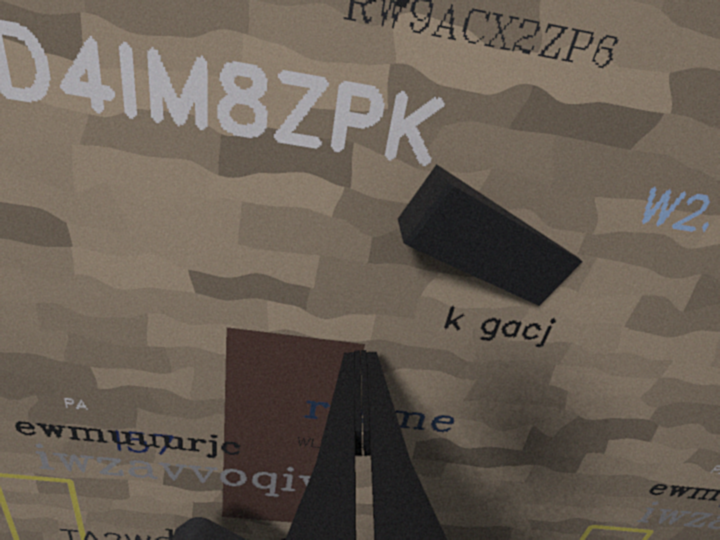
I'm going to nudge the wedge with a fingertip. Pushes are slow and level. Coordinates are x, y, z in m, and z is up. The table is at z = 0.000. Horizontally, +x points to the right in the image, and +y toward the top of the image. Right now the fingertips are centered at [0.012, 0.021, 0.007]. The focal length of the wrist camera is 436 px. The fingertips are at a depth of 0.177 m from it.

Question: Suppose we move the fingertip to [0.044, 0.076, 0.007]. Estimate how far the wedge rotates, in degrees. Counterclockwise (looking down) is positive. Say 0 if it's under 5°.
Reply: -20
